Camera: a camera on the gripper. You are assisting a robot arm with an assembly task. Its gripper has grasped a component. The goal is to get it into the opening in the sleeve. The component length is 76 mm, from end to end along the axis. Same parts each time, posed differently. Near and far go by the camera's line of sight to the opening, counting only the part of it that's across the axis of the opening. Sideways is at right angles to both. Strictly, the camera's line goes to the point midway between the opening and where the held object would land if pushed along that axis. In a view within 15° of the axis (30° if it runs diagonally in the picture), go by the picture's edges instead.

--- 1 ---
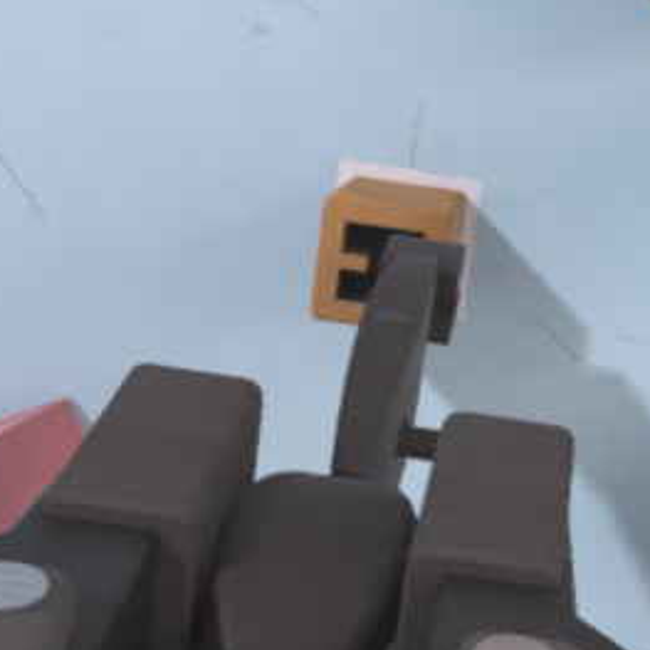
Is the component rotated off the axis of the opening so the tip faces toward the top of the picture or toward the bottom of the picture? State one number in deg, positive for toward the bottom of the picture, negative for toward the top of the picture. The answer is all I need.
-12
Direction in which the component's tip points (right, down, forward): [-0.01, -0.33, 0.94]

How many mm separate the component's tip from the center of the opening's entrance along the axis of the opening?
Hard to tell when looking along the axis: probably 0 to 16 mm. A side view would settle it.

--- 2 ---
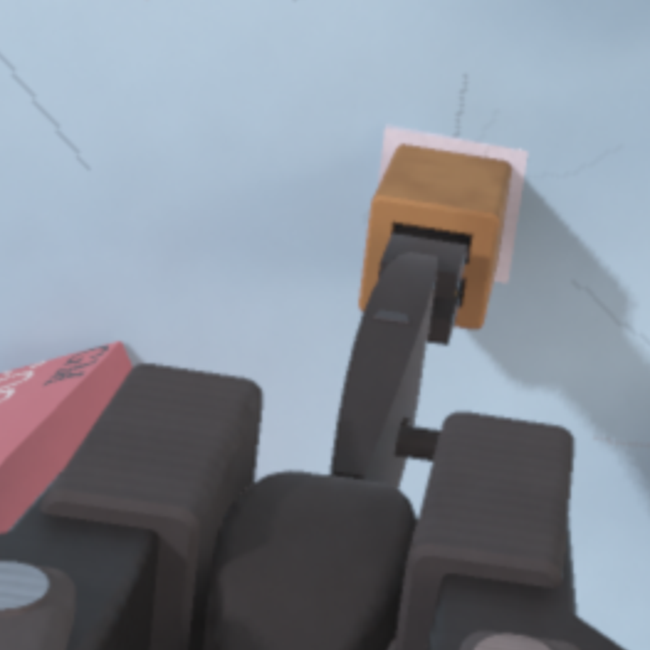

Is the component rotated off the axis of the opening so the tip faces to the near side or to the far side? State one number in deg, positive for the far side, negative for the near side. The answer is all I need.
0
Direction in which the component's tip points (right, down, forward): [-0.01, -0.33, 0.94]
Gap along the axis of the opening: 2 mm

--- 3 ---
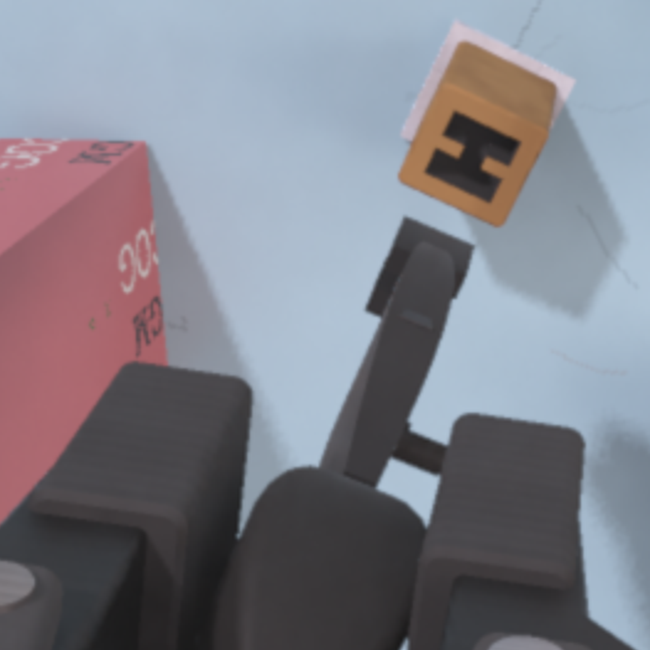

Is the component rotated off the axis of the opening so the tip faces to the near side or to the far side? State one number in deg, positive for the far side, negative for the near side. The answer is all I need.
0
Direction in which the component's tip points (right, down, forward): [-0.01, -0.35, 0.93]
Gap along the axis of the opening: 20 mm

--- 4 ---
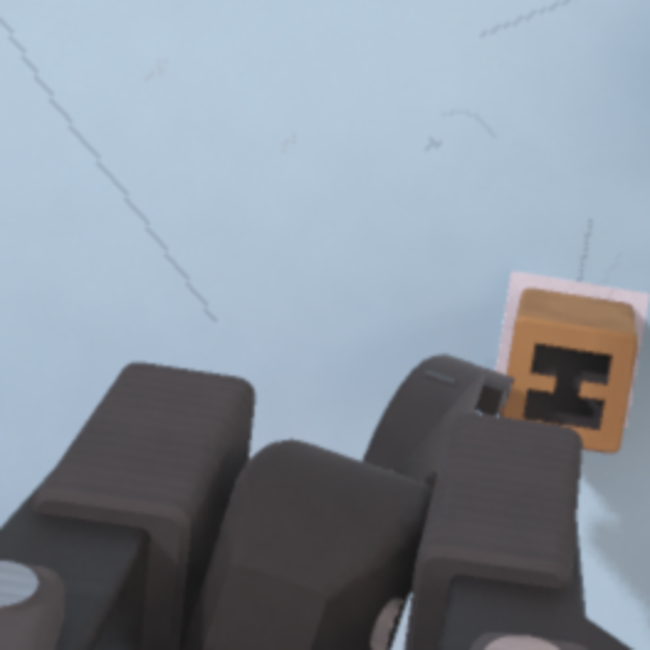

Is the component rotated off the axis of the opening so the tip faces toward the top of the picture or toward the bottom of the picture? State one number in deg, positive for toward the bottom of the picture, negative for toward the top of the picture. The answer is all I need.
+3
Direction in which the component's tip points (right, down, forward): [0.05, -0.08, 1.00]

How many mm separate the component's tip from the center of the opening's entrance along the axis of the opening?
Hard to tell when looking along the axis: probably 0 to 17 mm. A side view would settle it.

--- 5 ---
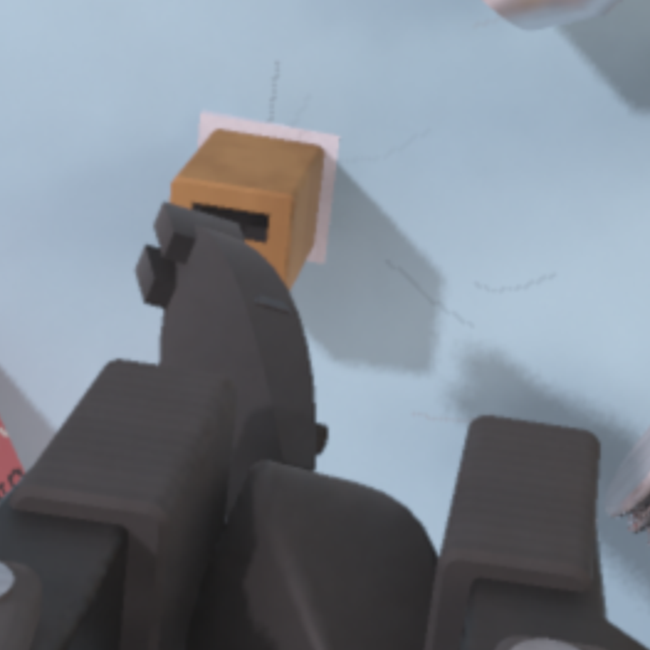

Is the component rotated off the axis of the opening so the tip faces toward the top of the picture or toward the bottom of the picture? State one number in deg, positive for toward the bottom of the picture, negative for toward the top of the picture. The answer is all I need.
-4
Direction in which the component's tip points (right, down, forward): [-0.37, -0.37, 0.85]
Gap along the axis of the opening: 13 mm

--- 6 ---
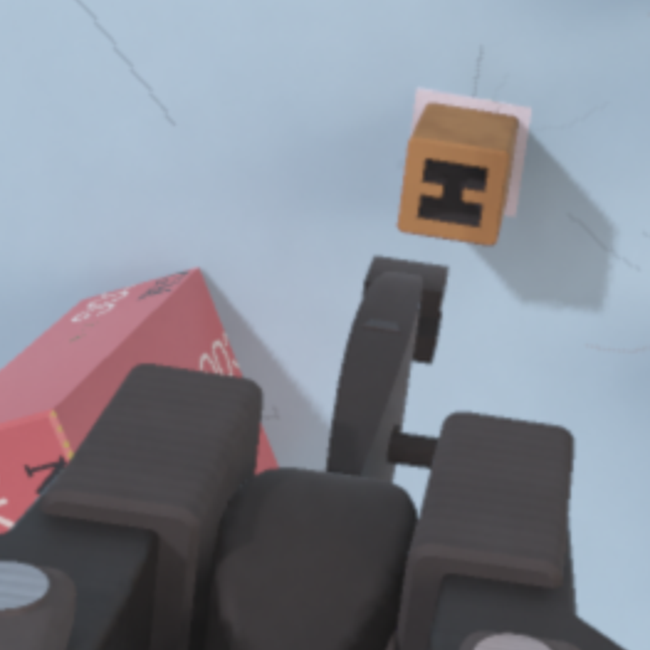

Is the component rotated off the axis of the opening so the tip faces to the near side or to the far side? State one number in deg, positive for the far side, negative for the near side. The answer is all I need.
+2
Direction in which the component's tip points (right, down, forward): [-0.04, -0.29, 0.96]
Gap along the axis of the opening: 49 mm

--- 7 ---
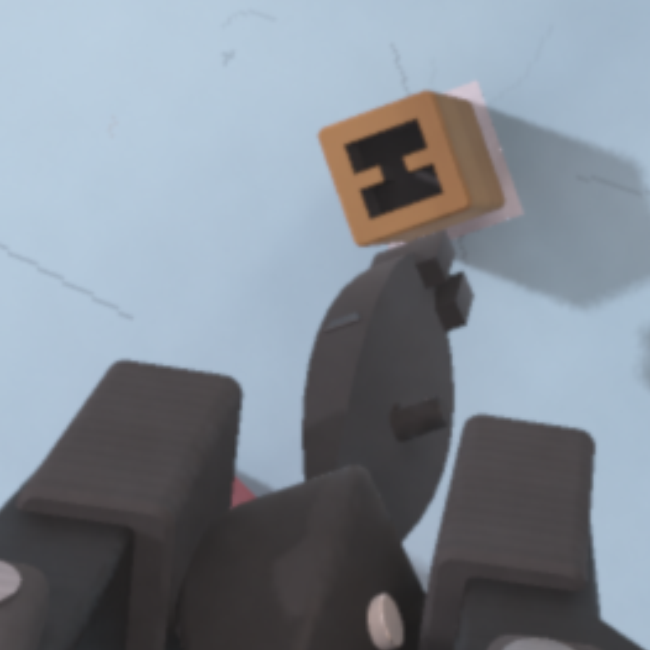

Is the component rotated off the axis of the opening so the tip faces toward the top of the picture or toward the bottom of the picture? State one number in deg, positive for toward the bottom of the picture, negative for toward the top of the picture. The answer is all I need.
-18
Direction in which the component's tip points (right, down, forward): [-0.01, -0.33, 0.94]

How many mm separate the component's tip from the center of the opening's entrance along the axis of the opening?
Hard to tell when looking along the axis: probably 0 to 17 mm. A side view would settle it.

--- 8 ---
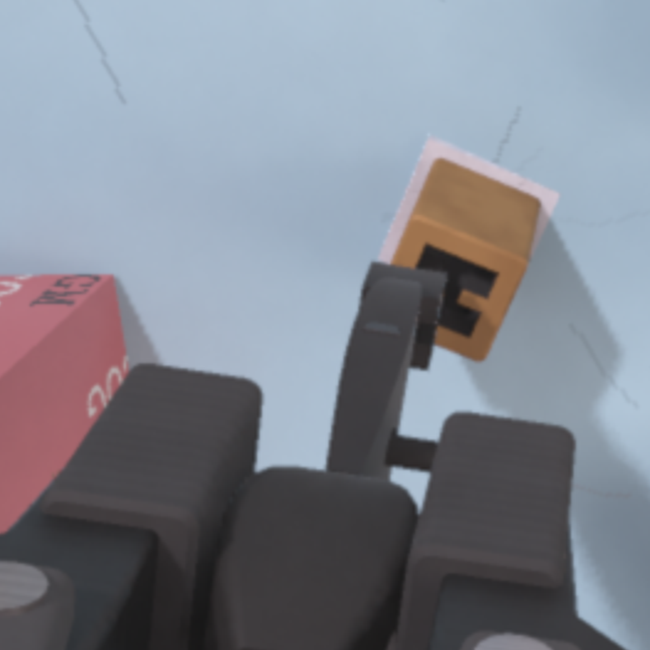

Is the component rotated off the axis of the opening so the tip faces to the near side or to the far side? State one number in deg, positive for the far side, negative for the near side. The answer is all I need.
+6
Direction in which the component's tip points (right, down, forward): [-0.05, -0.27, 0.96]
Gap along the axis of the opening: 4 mm
